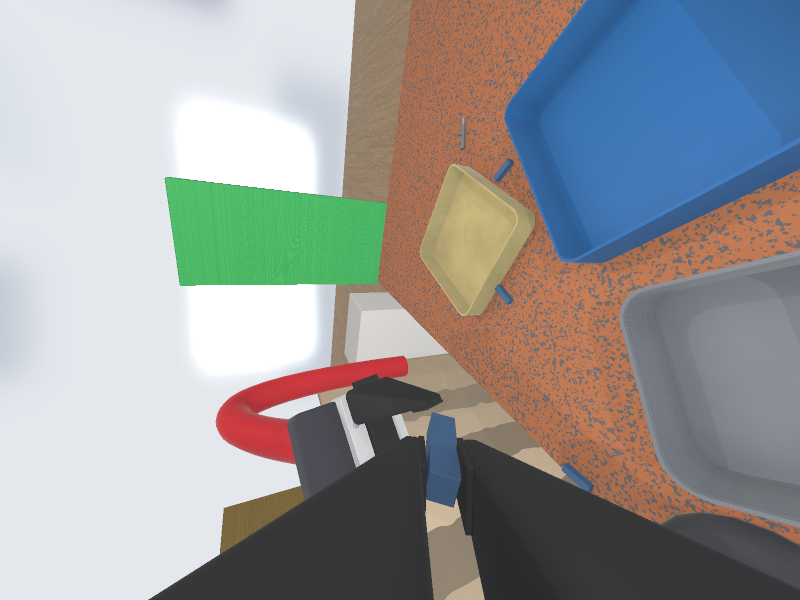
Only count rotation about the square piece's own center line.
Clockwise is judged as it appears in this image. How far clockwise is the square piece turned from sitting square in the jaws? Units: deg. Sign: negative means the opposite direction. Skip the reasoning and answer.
11
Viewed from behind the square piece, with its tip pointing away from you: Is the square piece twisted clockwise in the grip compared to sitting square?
Yes
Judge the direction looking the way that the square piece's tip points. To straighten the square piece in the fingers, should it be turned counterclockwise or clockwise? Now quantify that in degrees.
Counterclockwise, 11 deg
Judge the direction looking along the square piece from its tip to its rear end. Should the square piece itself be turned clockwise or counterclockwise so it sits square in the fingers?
Clockwise
